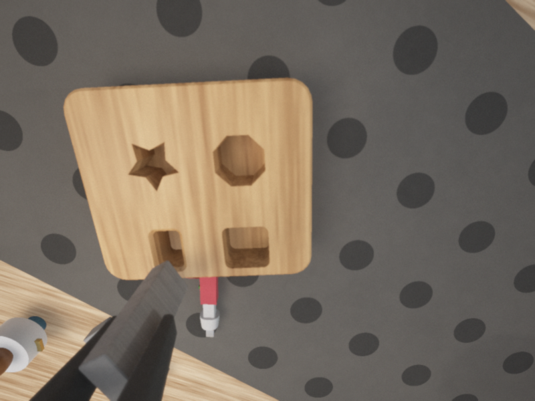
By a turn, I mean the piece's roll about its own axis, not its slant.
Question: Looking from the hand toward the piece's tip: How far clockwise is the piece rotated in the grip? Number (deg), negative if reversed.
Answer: -27
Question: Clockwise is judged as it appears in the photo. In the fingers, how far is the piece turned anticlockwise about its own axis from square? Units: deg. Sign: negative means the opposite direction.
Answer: 27
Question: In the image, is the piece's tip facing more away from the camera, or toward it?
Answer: Away
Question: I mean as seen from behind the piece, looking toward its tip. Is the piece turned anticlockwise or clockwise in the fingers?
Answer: Anticlockwise
